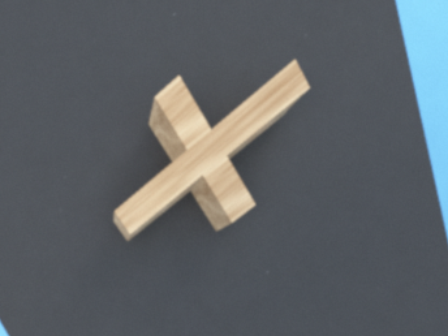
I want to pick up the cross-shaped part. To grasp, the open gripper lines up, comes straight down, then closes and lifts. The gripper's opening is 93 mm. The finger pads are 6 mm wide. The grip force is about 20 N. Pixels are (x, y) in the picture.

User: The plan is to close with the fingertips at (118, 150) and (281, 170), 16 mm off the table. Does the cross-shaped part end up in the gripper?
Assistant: Yes
